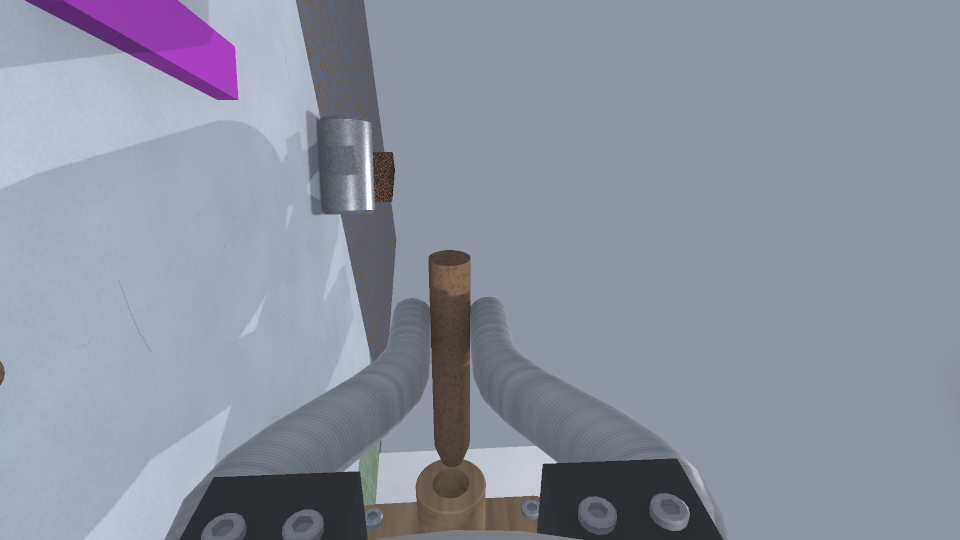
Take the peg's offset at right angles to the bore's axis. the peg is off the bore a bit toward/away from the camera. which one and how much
away, 5.1 mm
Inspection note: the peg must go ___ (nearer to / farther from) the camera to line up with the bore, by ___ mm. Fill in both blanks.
Nearer to, 5.1 mm
